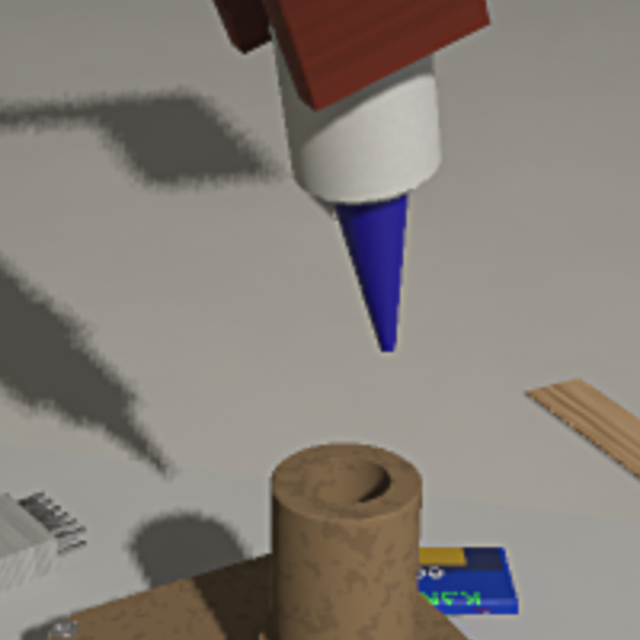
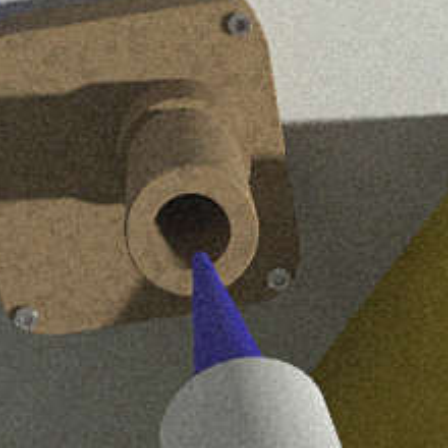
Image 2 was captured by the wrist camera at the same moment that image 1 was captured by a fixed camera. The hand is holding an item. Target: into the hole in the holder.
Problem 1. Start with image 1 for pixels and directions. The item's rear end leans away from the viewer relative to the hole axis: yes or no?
no
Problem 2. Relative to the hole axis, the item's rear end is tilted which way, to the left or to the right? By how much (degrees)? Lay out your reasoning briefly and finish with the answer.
Tip at [387, 347]
30 mm back along its center line: [365, 159]
If it were straight, that would be at [395, 142]
The difference has a component of 28.9 px to the left
At about 7.72 px/mm, that's 28.9 / 7.72 = 3.7 mm
Its rear end leans asin(3.7 / 30) = 7° that way, so its tip points to the right
Final answer: left, 7°
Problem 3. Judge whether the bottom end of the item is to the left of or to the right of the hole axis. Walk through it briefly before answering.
Tip at [387, 347], hole at [346, 479]
Gap along the axis ≈ 20.7 mm
Pushed straight in, it lands at [383, 473]
Its miss has a component of 36.6 px to the right
Scale that way ≈ 6.78 px/mm
Offset = 36.6 / 6.78 = 5.4 mm
Final answer: right
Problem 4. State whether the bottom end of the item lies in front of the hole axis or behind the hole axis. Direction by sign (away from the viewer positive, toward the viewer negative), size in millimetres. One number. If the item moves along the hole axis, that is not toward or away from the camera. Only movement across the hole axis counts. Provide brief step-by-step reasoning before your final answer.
Image 1: tip at [387, 347], hole at [346, 479]
Image 2: tip at [200, 258], hole at [191, 231]
Let g be the gap along the axis, d the offset away from image 1's camera, and s the offset to the right in image 1
s ≈ 5.4 mm
In image 1 it looks 18.7 mm out along the axis: 0.86 g + 0.52 d - 0.01 s = 18.7
In image 2 it looks 0.8 mm across the axis (right is positive): -0.88 d + 0.48 s = 0.8
Solving: g = 20.6 mm, d = 2.0 mm
Final answer: 2.0
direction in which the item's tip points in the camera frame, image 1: [0.14, 0.78, 0.61]
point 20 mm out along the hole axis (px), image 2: [198, 294]
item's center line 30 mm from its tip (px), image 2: [244, 432]
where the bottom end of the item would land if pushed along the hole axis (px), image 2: [193, 198]
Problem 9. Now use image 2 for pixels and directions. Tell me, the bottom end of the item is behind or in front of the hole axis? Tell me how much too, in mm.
in front, 5.7 mm
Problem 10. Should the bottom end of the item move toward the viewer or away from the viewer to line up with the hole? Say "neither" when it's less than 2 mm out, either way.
away
